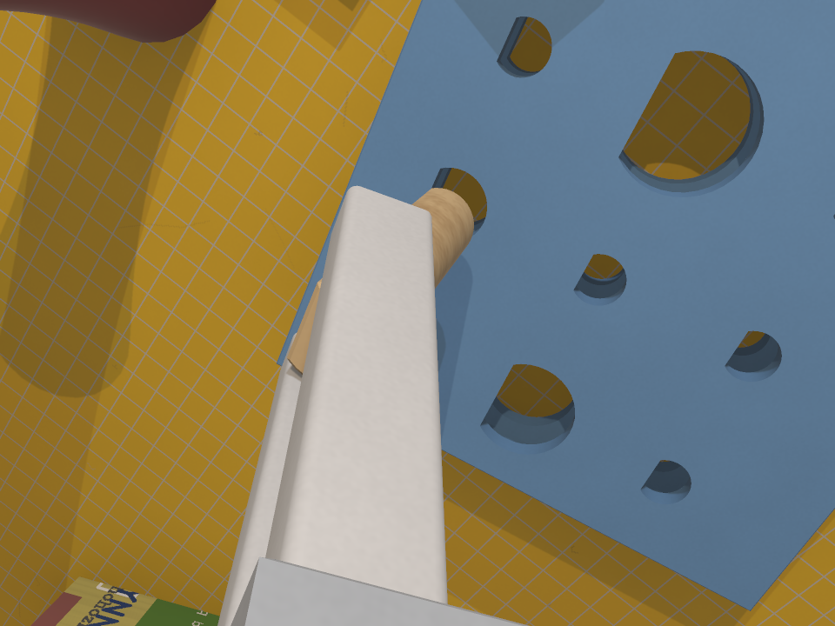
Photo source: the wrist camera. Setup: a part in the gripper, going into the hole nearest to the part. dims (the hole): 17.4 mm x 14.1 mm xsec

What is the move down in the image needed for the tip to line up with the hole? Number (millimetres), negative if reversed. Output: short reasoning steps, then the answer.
Tip at (438, 223), hole at (449, 205)
Gap along the axis ≈ 15.0 mm
Pushed straight in, it lands at (453, 207)
Its miss has a component of 1.8 px down in the image
Scale that way ≈ 4.33 px/mm
Offset = 1.8 / 4.33 = 0.4 mm
=> -0.4
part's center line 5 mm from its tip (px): (433, 228)
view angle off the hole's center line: 17 degrees
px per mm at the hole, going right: 4.3
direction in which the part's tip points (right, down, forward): [0.25, -0.33, 0.91]
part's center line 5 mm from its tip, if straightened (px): (433, 228)
